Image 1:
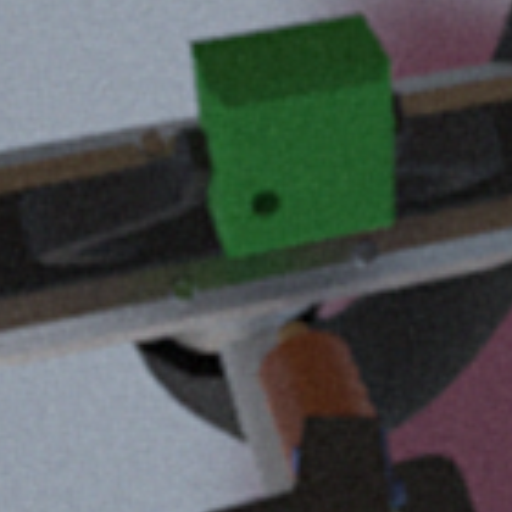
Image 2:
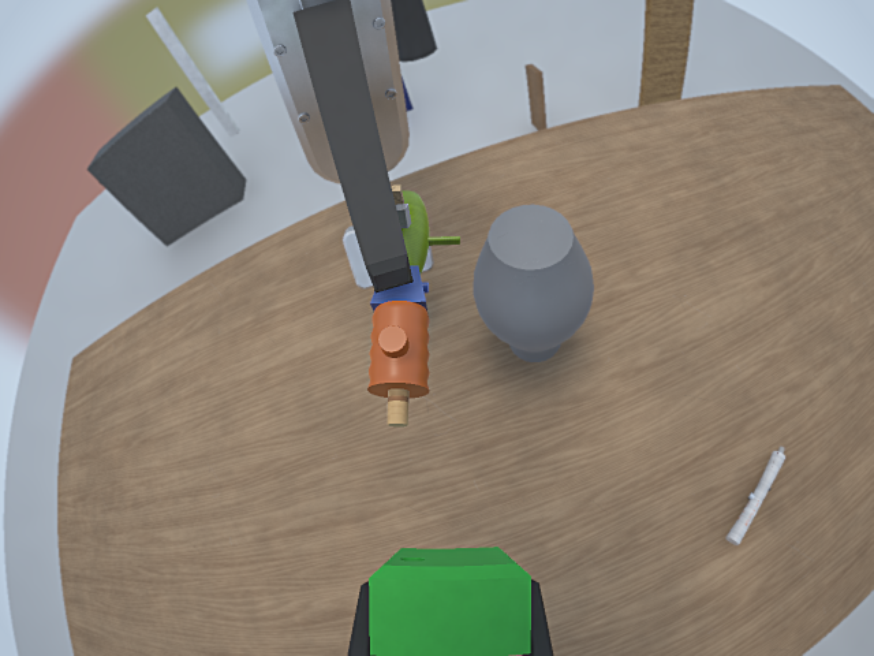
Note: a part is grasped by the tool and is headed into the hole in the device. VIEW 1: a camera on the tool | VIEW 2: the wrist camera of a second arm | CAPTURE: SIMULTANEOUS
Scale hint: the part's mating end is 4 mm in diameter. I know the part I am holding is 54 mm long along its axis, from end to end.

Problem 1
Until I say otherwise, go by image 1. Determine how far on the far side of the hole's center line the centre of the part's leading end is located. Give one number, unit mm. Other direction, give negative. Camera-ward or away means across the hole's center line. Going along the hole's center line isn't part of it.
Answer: +1.6

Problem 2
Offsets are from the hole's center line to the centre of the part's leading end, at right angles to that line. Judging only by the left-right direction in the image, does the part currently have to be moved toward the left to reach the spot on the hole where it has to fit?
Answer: No

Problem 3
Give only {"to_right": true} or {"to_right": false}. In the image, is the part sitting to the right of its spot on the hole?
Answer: {"to_right": false}

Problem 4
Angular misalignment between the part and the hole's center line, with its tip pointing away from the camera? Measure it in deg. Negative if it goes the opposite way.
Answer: -1

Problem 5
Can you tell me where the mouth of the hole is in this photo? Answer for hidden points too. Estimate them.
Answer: (266, 204)

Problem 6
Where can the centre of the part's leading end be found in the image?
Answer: (291, 333)

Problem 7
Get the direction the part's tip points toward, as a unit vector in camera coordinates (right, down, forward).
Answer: [-0.28, -0.62, 0.74]

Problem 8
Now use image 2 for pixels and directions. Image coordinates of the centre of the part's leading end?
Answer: (397, 425)

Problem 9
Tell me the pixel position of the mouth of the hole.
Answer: (412, 559)

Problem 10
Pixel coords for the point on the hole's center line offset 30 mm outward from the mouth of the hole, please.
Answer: (413, 401)

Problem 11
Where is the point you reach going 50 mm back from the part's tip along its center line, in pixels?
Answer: (405, 213)

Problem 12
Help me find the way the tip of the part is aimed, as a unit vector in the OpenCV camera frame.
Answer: [0.01, 0.91, -0.42]

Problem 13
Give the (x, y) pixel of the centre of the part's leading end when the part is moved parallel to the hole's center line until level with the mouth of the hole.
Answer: (396, 560)

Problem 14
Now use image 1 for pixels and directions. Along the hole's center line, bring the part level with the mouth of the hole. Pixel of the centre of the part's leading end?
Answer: (248, 221)
